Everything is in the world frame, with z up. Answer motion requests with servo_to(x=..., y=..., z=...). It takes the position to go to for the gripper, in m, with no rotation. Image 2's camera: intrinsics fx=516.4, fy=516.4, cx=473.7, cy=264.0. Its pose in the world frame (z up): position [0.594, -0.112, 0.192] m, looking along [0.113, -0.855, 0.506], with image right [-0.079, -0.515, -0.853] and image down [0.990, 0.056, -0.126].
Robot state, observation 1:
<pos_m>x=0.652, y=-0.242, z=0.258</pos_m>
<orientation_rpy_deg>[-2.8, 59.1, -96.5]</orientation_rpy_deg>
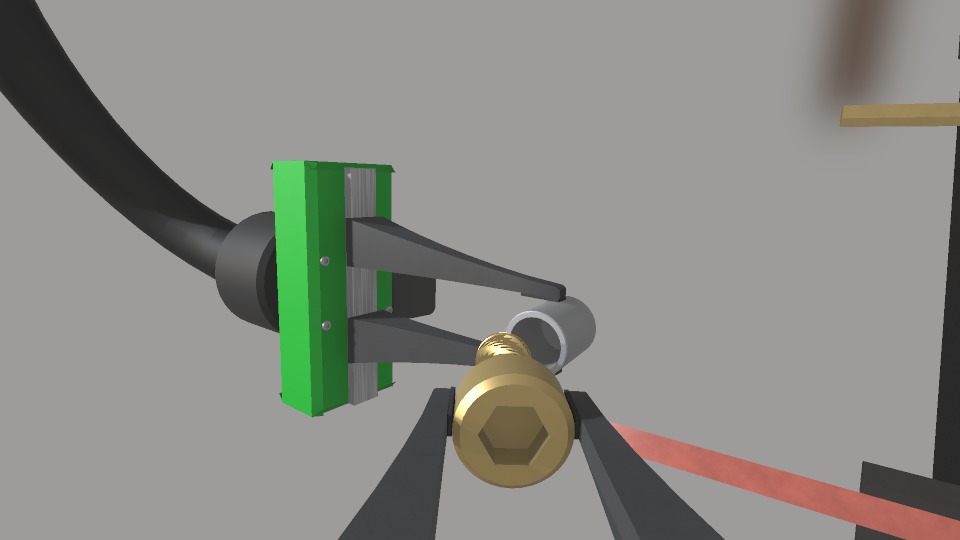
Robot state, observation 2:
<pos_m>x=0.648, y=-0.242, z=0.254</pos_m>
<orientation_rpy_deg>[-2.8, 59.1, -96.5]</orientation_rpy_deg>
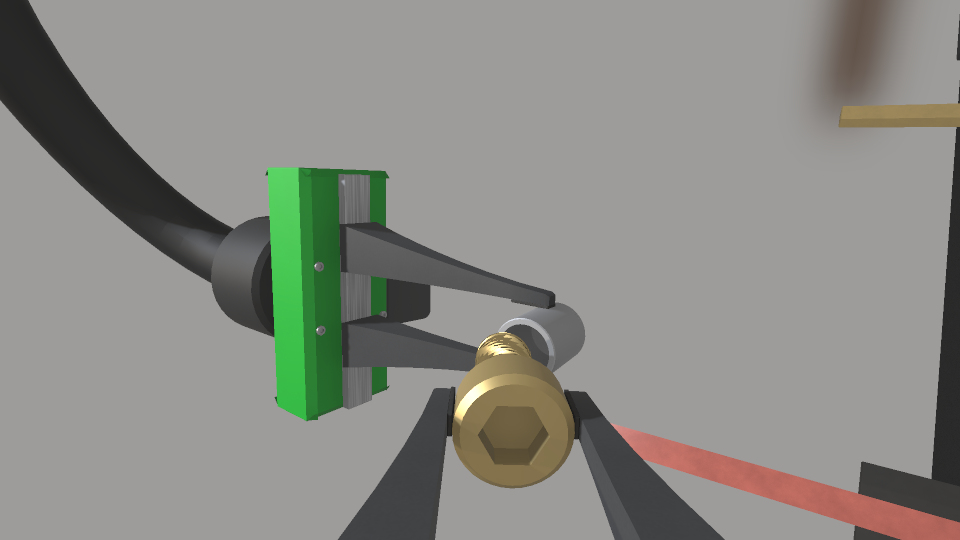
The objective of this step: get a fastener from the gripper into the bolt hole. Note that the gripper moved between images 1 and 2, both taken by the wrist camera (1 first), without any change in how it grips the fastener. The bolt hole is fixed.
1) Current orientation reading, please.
[-2.8, 59.1, -96.5]
